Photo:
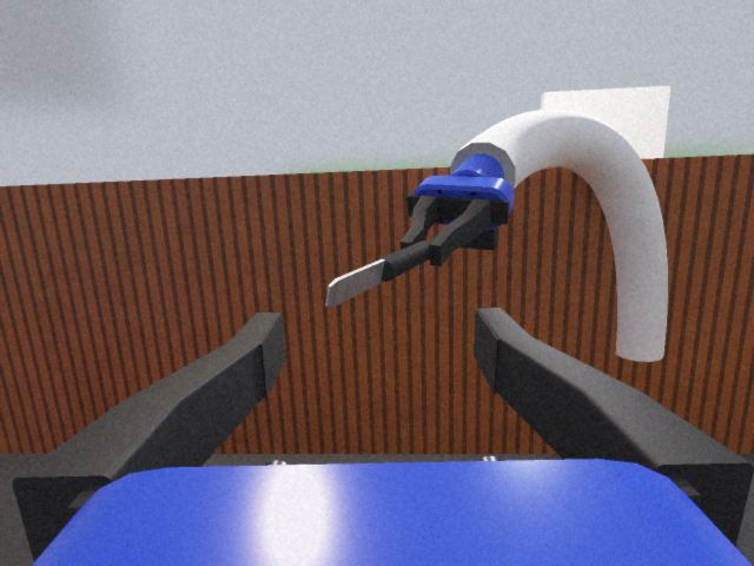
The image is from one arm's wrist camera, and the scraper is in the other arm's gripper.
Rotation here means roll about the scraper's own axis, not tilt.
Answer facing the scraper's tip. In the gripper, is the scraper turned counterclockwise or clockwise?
Clockwise

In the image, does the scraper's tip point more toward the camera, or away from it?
Toward

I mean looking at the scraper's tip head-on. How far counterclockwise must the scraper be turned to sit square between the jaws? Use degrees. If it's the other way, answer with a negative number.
10
